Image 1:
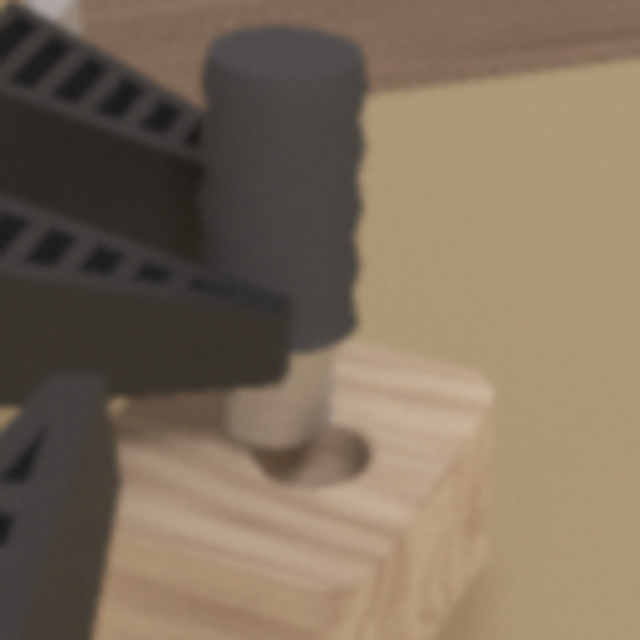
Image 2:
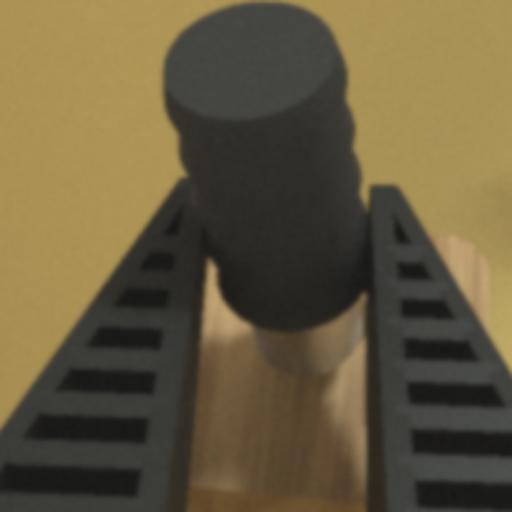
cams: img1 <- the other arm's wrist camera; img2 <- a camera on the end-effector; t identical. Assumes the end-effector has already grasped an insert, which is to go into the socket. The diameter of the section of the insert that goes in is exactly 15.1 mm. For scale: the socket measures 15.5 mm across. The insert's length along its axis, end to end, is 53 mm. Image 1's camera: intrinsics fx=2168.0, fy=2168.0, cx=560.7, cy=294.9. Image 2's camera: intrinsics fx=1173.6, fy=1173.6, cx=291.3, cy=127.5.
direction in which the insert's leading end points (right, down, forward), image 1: [-0.08, 0.90, 0.43]
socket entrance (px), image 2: [310, 317]
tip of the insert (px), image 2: [308, 333]
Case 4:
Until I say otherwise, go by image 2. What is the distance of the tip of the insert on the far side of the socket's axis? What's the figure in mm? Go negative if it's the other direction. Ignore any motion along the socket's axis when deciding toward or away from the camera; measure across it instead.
-5
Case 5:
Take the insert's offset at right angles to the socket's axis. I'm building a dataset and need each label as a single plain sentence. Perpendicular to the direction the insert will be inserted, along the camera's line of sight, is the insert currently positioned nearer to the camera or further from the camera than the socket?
It is positioned nearer to the camera.
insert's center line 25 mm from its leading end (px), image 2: [284, 219]
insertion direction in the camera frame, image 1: [-0.05, 0.84, 0.53]
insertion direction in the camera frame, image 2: [0.02, 0.70, 0.71]
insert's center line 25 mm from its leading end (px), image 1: [280, 253]
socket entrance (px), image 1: [313, 450]
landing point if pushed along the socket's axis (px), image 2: [308, 347]
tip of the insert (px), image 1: [276, 420]
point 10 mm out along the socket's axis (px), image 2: [309, 275]
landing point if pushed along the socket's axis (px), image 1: [276, 442]
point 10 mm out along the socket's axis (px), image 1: [312, 389]
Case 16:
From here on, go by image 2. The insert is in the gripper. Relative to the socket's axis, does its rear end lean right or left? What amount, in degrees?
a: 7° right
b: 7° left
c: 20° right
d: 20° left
b
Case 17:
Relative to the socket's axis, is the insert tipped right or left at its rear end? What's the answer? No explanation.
left
